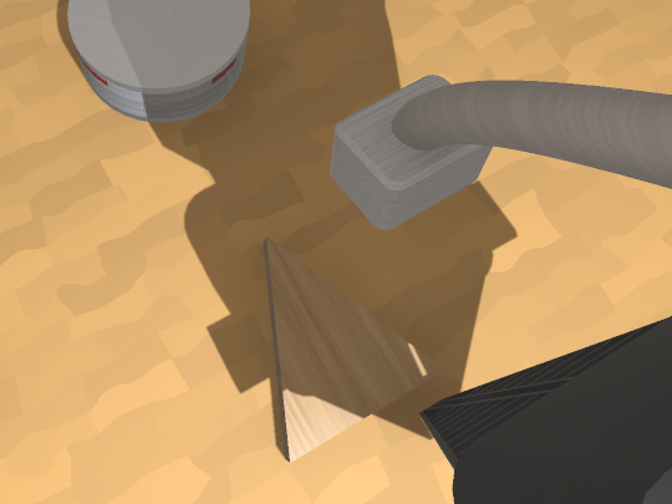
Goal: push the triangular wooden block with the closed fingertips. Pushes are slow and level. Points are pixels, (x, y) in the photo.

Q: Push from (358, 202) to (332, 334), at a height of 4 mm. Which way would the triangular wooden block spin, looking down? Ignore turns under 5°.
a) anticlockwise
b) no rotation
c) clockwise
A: b
